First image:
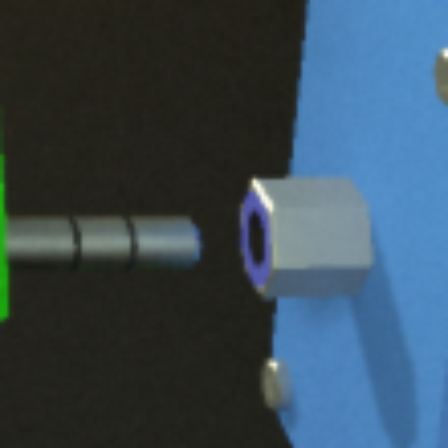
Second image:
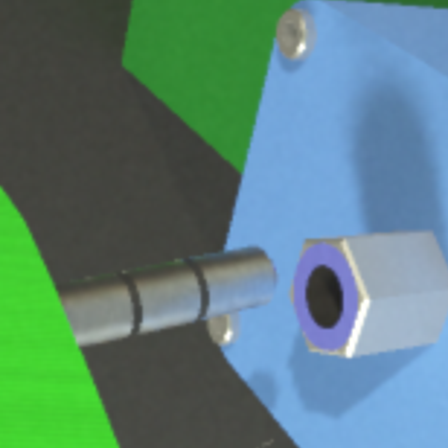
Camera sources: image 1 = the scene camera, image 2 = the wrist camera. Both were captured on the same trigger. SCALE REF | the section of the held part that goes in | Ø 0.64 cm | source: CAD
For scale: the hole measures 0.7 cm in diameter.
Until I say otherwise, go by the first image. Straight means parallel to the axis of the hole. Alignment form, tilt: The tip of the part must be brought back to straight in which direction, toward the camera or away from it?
The tip must be brought back 6° toward the camera.
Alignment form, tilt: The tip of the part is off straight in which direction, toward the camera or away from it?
The tip is off straight by 6° away from the camera.
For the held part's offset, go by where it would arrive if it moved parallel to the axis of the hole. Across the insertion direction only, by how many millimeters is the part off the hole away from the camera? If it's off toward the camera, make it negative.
+3.1 mm
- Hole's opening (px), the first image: x=256, y=238
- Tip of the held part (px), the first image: x=193, y=243
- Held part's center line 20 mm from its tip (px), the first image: x=46, y=244
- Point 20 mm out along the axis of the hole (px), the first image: x=104, y=243
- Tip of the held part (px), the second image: x=265, y=273
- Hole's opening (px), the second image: x=324, y=297
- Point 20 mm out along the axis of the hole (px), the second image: x=161, y=315
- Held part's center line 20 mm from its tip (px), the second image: x=94, y=310
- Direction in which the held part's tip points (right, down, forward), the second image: [0.88, -0.14, 0.45]
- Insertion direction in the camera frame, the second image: [0.90, -0.04, 0.43]
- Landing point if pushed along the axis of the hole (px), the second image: x=321, y=268
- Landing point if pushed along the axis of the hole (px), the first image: x=249, y=241
